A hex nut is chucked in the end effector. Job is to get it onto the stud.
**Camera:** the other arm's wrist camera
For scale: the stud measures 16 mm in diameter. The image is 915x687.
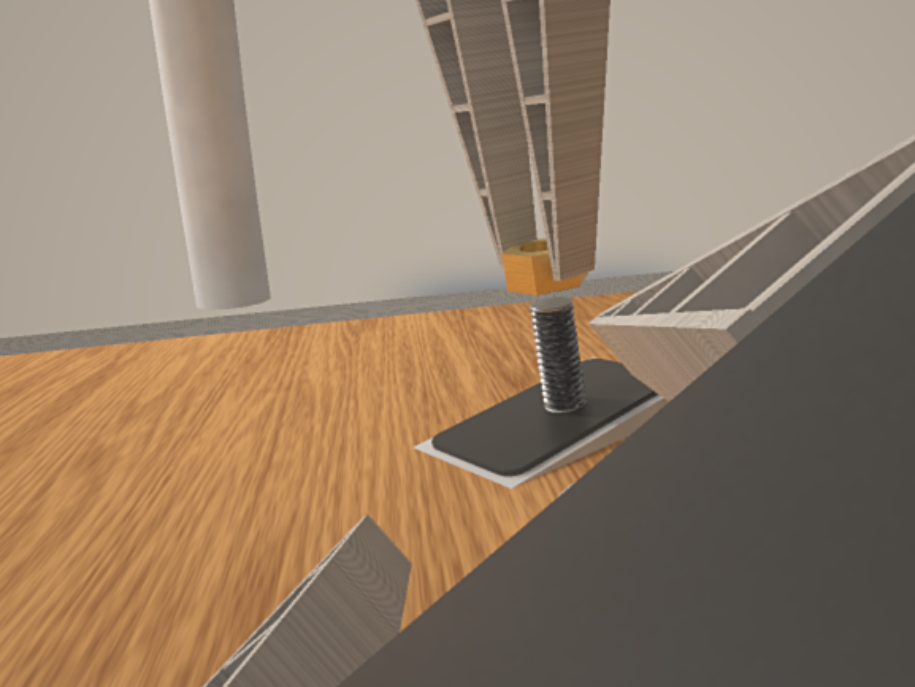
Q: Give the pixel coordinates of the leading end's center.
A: (548, 283)
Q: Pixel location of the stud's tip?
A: (551, 302)
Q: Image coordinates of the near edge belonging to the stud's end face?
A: (551, 308)
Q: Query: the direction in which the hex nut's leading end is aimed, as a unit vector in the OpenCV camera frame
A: [0.15, 0.94, 0.30]
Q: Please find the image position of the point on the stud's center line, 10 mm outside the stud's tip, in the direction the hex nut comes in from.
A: (547, 275)
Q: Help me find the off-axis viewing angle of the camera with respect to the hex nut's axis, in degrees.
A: 75
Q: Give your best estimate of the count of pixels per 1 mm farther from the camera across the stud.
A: 0.8
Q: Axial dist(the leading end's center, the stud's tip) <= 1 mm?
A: No
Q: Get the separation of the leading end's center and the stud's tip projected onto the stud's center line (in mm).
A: 7.2
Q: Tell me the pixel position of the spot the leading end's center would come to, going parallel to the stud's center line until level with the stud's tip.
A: (551, 302)
